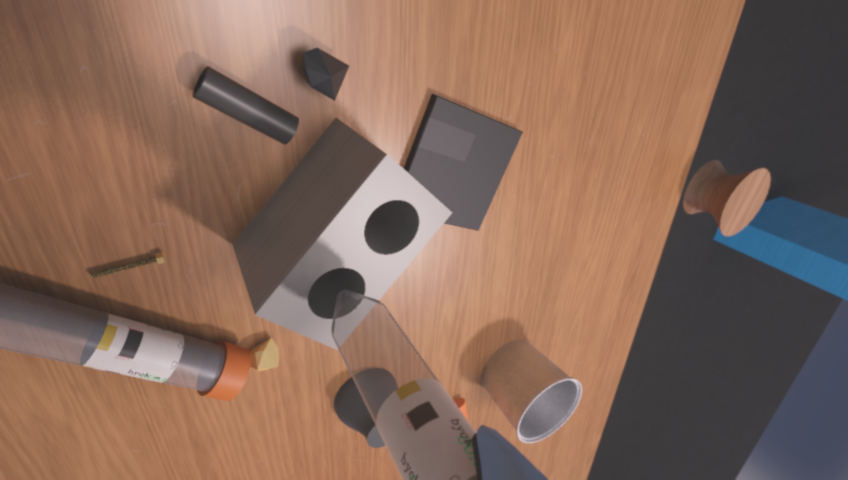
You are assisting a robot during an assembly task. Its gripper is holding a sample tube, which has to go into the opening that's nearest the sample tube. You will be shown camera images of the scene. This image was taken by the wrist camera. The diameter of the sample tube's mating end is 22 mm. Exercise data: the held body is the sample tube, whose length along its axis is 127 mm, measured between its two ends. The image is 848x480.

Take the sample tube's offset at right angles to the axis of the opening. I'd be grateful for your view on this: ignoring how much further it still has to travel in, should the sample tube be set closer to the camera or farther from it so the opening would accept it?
closer

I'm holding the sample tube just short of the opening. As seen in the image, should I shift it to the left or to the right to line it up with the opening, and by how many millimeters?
To the left, 1.7 mm

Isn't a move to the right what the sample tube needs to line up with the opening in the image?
No

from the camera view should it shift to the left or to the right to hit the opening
to the left

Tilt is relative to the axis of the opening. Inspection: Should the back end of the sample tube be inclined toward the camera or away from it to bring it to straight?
The back end should be inclined 2° away from the camera.

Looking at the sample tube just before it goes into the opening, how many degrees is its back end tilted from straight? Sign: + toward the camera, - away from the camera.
+2°
